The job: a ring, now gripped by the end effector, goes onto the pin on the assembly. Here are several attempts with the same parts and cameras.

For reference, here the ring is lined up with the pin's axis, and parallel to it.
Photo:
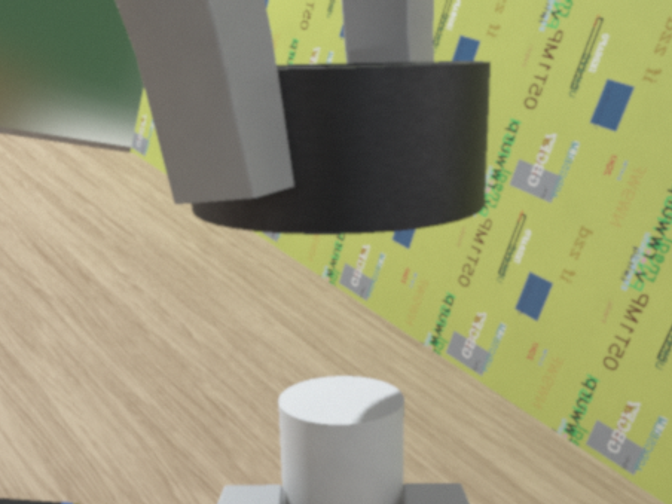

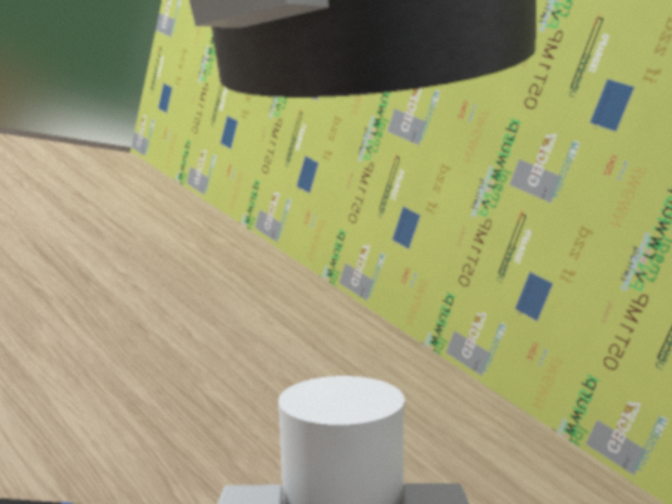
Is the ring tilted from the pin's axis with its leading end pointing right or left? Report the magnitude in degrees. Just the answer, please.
right, 4°
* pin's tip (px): (341, 398)
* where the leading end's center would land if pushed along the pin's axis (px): (376, 405)
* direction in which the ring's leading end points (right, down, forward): [0.10, 0.88, 0.46]

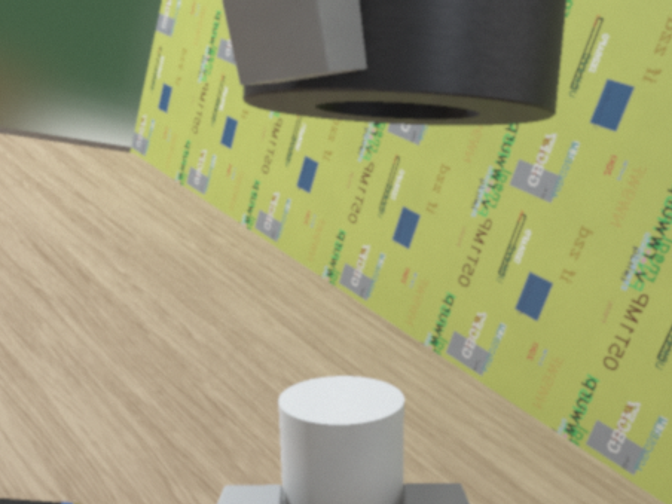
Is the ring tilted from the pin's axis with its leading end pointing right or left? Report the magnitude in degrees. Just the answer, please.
left, 4°
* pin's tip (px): (341, 398)
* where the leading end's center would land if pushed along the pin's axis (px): (395, 405)
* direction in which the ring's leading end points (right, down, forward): [-0.05, 0.98, 0.19]

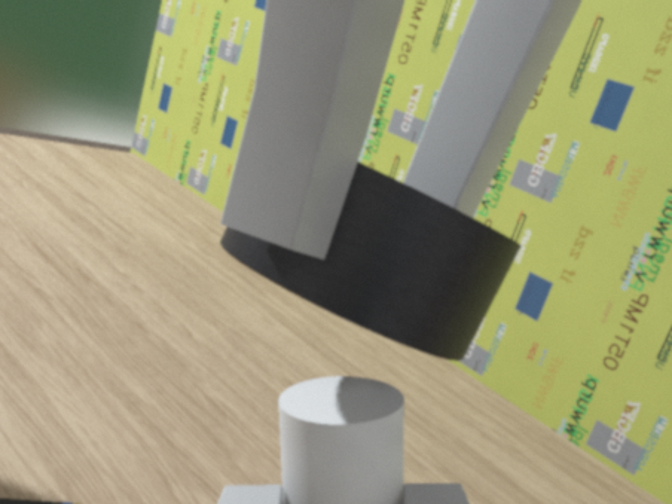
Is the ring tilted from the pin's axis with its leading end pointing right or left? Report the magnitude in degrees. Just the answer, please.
left, 27°
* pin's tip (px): (341, 398)
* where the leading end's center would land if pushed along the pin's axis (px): (343, 386)
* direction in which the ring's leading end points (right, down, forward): [-0.43, 0.89, 0.17]
